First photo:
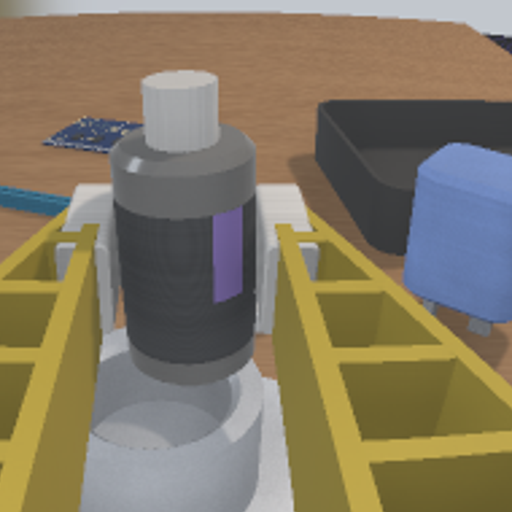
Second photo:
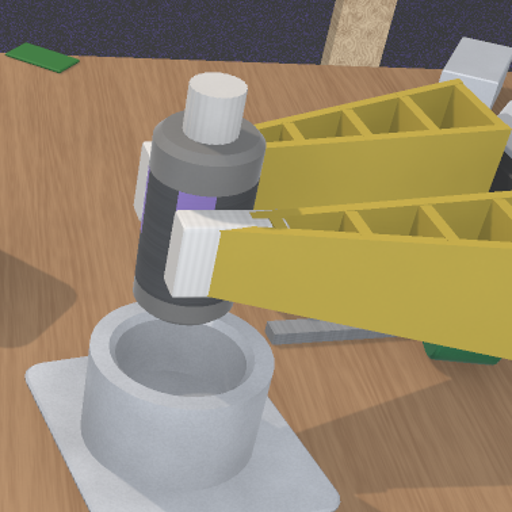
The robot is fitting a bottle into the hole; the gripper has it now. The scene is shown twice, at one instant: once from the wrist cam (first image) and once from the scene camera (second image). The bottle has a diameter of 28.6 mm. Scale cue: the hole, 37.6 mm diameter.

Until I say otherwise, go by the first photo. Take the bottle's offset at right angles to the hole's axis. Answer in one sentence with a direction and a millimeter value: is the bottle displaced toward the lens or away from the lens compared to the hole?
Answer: It is displaced 1 mm toward the lens.

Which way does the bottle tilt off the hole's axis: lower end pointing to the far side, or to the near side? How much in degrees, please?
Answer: 1 degree to the near side

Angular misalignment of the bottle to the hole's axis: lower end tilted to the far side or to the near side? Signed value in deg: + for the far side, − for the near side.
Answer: -1

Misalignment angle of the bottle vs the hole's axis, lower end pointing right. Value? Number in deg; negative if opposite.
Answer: +1

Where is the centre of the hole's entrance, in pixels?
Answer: [153, 387]

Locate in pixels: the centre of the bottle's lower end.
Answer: [192, 352]

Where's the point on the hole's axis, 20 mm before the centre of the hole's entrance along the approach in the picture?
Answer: [149, 319]

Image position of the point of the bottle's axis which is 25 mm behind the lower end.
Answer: [187, 256]

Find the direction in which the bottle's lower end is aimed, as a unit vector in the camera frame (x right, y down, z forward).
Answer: [0.04, 0.88, 0.47]

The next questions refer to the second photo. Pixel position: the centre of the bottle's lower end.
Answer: [182, 299]

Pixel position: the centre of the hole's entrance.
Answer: [181, 351]

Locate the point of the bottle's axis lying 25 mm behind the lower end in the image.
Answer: [195, 221]

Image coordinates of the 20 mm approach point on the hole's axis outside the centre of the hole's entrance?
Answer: [192, 291]

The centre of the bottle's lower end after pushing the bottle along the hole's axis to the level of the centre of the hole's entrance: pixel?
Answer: [176, 331]

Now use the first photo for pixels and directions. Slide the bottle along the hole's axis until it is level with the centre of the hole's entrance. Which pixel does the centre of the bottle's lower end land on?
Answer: [192, 388]
